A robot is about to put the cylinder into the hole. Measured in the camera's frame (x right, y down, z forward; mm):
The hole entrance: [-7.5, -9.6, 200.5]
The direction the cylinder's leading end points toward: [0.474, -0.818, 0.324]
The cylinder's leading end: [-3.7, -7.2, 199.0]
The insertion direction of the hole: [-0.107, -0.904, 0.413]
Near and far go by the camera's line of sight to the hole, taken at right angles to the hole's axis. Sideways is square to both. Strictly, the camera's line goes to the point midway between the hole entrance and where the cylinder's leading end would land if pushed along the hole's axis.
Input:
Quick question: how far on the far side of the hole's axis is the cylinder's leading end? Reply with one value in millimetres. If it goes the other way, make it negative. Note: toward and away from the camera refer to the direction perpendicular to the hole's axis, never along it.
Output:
-0.3

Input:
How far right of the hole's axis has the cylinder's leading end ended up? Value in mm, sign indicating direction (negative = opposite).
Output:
+3.5

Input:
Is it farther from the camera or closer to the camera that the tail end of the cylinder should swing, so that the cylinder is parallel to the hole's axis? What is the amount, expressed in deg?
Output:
2° closer

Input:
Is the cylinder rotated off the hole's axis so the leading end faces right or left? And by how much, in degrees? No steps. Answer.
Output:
34° right
